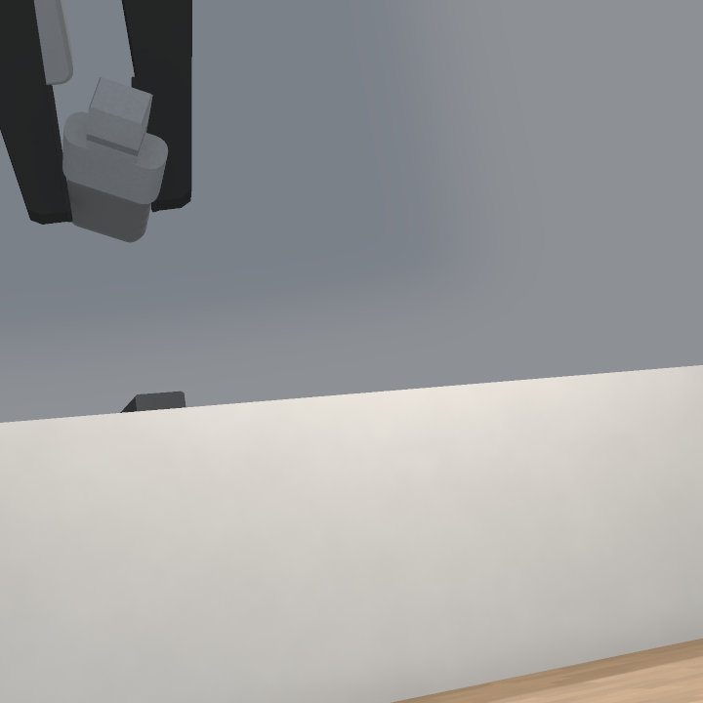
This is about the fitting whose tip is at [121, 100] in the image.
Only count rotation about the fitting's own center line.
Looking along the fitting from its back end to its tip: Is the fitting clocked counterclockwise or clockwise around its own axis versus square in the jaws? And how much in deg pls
Counterclockwise, 25°
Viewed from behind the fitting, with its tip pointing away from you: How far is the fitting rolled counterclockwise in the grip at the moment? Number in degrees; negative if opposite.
25
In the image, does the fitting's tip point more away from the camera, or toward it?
Toward
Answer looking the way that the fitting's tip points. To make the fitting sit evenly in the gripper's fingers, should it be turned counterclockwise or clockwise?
Clockwise
